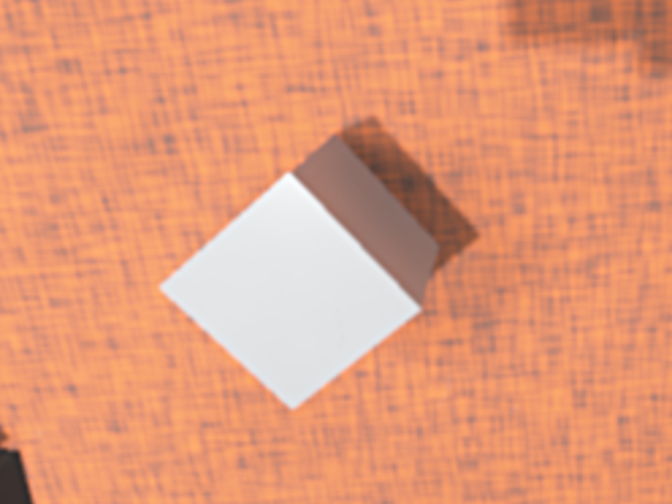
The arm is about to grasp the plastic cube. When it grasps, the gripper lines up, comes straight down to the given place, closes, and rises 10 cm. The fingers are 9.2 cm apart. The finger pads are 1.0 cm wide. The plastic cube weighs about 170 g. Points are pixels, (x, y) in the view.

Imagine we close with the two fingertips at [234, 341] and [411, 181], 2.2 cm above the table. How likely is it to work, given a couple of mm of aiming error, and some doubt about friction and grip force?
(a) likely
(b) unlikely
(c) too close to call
a
